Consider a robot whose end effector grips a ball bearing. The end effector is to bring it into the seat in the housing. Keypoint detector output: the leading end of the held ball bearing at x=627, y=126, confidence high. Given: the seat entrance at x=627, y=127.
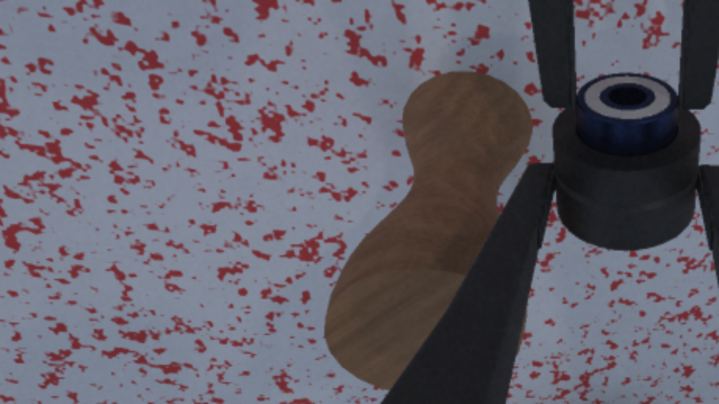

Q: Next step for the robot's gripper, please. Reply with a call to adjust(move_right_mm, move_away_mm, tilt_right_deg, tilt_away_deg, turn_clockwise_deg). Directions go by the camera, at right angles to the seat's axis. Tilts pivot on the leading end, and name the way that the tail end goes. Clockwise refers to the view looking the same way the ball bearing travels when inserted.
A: adjust(0.0, -0.1, 0, 0, 0)
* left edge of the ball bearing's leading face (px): x=577, y=125
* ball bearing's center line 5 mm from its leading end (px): x=627, y=107
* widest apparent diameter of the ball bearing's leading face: 99 px
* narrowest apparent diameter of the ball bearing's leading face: 53 px
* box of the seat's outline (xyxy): [575, 101, 678, 156]
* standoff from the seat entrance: 0.2 mm
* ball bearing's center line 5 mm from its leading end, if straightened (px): x=627, y=107
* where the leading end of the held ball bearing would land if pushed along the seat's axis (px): x=627, y=126
